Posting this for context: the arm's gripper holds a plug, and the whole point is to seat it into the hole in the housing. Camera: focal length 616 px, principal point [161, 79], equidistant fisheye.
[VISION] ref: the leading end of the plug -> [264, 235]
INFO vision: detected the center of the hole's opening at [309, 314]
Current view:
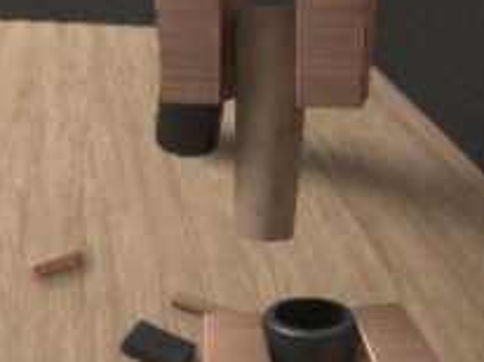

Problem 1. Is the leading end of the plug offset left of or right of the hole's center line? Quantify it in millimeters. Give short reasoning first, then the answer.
Leading end at [264, 235], hole at [309, 314]
Gap along the axis ≈ 12.5 mm
Pushed straight in, it lands at [261, 303]
Its miss has a component of 49.3 px left
Scale that way ≈ 5.88 px/mm
Offset = 49.3 / 5.88 = 8.4 mm
Final answer: left, 8.4 mm
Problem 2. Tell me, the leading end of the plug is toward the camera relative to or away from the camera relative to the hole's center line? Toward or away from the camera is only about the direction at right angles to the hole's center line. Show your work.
Leading end at [264, 235], hole at [309, 314]
Gap along the axis ≈ 12.5 mm
Pushed straight in, it lands at [261, 303]
Its miss has a component of 8.4 px away from the camera
Scale that way ≈ 2.4 px/mm
Offset = 8.4 / 2.4 = 3.5 mm
Final answer: away
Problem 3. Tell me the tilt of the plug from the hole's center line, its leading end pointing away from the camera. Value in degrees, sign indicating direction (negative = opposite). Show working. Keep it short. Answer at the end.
If it were straight, the plug would be seen about 72° from end-on
It's seen about 79° from end-on
Its rear end leans 79 - 72 = 7° away from the camera, so its leading end points toward the camera
Final answer: -7
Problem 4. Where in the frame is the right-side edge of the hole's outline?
[345, 315]
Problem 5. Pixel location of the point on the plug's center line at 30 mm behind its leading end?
[271, 56]
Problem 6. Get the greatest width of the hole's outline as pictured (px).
72 px
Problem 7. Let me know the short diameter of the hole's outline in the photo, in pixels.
30 px
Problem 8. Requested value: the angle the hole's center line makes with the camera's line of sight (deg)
65 degrees
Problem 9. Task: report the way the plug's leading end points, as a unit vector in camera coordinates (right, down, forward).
[-0.04, 1.00, -0.06]
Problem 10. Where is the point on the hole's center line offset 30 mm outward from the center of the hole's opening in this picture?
[319, 137]
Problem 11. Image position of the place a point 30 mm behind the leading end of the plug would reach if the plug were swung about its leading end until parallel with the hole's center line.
[268, 55]
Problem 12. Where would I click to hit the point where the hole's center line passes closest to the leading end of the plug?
[314, 244]
